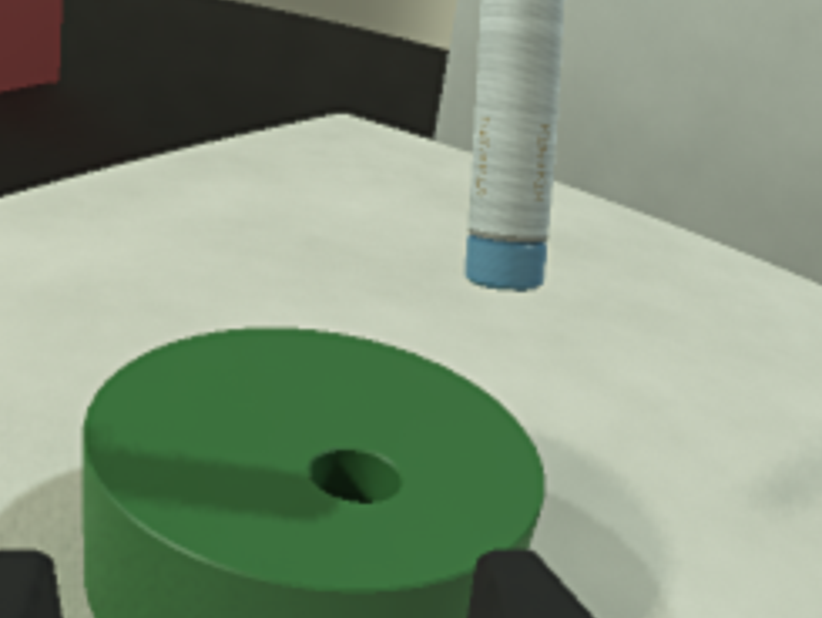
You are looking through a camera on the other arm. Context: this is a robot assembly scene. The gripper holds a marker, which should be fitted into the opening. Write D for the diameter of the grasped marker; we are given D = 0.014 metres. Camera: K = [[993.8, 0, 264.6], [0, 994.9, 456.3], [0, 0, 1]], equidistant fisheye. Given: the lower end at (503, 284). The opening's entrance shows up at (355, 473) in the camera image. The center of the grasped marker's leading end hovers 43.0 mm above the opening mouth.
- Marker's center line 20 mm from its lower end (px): (512, 169)
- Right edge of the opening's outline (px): (400, 483)
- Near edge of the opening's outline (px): (348, 499)
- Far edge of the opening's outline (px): (363, 449)
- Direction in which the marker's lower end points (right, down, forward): [-0.03, 0.93, 0.35]
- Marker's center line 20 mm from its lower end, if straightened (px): (527, 175)
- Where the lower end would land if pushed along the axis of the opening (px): (454, 486)
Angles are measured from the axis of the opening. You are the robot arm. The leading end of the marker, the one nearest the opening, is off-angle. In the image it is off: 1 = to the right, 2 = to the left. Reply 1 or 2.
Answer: 1
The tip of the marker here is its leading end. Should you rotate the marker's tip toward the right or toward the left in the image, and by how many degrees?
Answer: Toward the left, 7°
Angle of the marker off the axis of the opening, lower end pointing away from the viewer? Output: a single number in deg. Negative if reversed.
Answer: -12
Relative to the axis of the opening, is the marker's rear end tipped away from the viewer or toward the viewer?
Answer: Away
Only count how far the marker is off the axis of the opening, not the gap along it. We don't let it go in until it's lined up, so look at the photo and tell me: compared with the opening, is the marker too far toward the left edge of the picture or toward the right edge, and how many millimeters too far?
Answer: Toward the right edge, 19 mm
